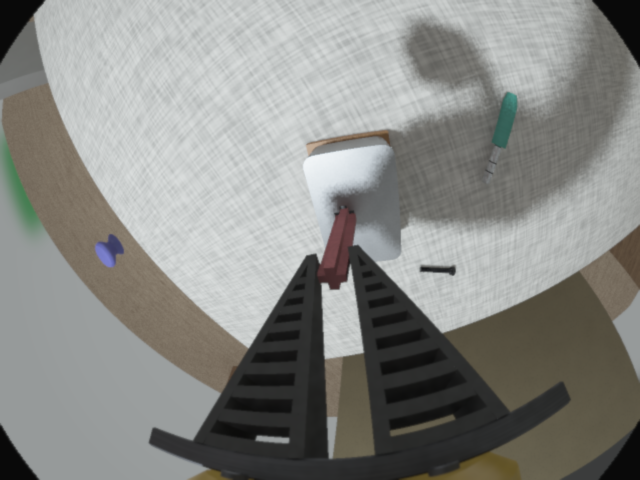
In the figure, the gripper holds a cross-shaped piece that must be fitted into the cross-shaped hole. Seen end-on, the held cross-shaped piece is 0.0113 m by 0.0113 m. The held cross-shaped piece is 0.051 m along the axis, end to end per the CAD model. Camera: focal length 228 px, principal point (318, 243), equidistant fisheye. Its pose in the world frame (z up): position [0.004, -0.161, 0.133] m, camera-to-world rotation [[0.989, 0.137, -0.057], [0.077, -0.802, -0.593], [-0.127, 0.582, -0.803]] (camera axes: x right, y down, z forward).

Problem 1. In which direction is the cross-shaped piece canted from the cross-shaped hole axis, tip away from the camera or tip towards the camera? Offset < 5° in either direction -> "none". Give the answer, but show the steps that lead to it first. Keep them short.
Tip at (346, 217)
50 mm back along its center line: (332, 277)
If it were straight, that would be at (342, 281)
The difference has a component of 3.0 px towards the camera
At about 1.85 px/mm, that's 3.0 / 1.85 = 1.6 mm
Its rear end leans asin(1.6 / 50) = 2° that way, so its tip points away from the camera
Answer: none
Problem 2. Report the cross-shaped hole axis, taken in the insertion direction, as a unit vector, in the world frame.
[0.00, 0.00, -1.00]
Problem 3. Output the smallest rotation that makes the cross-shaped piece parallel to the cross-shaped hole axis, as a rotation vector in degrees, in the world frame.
[1, 5, 0]
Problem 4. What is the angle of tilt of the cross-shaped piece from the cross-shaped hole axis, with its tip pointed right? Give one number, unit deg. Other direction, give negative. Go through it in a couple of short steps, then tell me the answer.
Tip at (346, 217)
50 mm back along its center line: (332, 277)
If it were straight, that would be at (342, 281)
The difference has a component of 10.0 px left
At about 2.6 px/mm, that's 10.0 / 2.6 = 3.8 mm
Its rear end leans asin(3.8 / 50) = 4° that way, so its tip points right
Answer: 4
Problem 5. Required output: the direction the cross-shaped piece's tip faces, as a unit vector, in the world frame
[0.08, -0.03, -1.00]
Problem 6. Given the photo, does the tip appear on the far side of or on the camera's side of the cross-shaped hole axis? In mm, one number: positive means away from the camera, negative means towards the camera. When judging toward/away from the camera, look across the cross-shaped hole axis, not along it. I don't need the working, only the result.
0.8
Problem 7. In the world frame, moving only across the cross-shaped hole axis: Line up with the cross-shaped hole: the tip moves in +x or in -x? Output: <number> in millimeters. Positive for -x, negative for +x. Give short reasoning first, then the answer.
Move right ≈ -1.0 mm, along [1.00, 0.09, 0.00]
Move away from the camera ≈ -0.8 mm, along [0.09, -1.00, 0.00]
x: -1.0 × 1.0 + -0.8 × 0.09 = -1.1 mm
Answer: 1.1
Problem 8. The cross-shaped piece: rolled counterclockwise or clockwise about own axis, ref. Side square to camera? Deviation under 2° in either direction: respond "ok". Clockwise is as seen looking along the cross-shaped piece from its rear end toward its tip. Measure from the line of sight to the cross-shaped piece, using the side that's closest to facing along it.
counterclockwise
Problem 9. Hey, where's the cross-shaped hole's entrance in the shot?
(344, 214)
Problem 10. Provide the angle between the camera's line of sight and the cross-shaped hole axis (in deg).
28
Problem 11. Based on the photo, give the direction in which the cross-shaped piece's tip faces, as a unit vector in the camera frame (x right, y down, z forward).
[0.20, -0.55, 0.81]
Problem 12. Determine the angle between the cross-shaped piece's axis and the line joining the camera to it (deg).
28
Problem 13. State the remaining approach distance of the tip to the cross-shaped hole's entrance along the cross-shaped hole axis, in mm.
1.8 mm
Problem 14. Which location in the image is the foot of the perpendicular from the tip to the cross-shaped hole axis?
(344, 216)
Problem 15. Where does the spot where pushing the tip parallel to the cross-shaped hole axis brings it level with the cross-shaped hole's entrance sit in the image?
(346, 216)
